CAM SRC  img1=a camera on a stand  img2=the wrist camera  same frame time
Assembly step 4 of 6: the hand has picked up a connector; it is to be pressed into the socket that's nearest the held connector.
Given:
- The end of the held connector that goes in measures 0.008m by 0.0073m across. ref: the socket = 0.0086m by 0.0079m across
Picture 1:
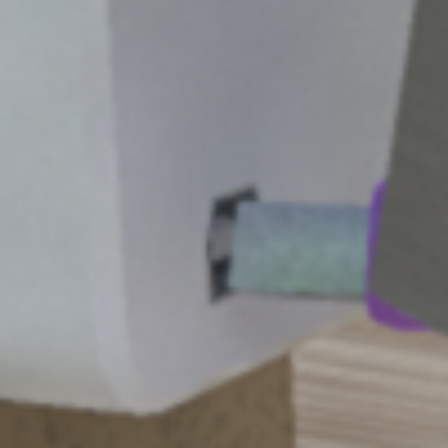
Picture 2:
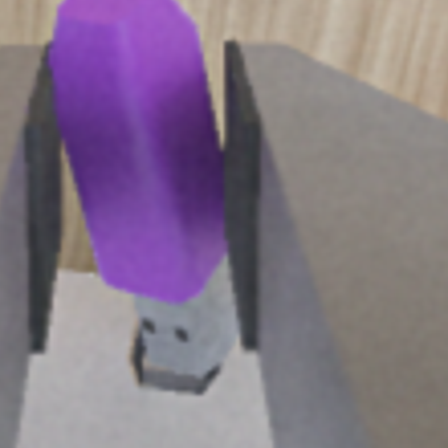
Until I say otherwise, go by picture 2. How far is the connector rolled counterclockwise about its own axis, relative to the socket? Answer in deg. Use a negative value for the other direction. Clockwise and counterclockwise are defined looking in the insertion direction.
-19.4
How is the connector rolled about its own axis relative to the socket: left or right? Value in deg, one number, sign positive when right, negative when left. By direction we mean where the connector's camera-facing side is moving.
-19.4
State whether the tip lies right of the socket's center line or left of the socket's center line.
Right
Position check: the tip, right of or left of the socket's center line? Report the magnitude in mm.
1.7 mm right
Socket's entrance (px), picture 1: [236, 242]
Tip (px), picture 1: [247, 248]
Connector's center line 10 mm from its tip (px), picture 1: [363, 253]
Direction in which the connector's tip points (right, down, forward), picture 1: [-0.97, -0.06, 0.23]
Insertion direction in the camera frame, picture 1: [-0.91, -0.11, 0.39]
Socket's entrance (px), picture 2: [175, 357]
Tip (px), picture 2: [192, 345]
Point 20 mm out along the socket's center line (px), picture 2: [177, 207]
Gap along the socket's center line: 2.0 mm
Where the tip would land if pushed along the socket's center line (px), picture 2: [192, 359]
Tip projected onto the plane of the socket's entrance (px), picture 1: [225, 246]
